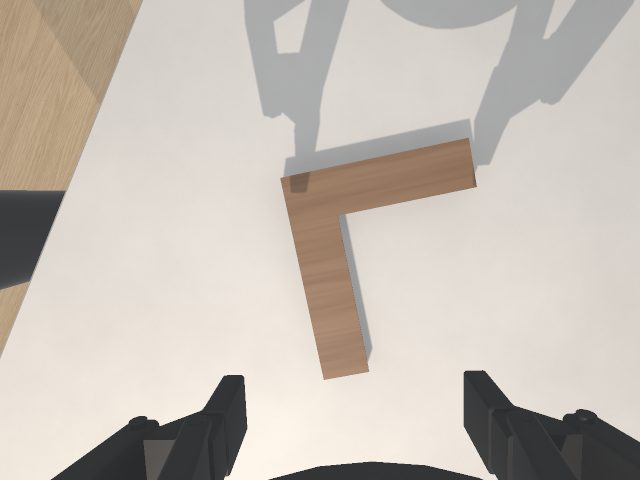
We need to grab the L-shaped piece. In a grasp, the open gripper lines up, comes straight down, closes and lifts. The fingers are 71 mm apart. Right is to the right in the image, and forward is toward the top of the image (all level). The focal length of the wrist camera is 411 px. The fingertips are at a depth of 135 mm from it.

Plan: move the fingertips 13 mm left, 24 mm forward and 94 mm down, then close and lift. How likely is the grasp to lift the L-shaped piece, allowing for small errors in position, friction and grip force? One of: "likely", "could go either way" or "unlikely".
likely

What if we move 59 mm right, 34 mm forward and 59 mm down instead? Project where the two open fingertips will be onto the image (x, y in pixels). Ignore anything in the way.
[399, 269] and [558, 264]

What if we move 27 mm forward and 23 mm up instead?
[225, 351] and [493, 345]

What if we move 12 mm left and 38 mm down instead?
[237, 356] and [405, 352]

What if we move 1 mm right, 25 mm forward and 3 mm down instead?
[248, 325] and [465, 320]

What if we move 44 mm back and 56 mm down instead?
[273, 429] and [422, 427]

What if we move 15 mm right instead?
[292, 403] and [511, 399]
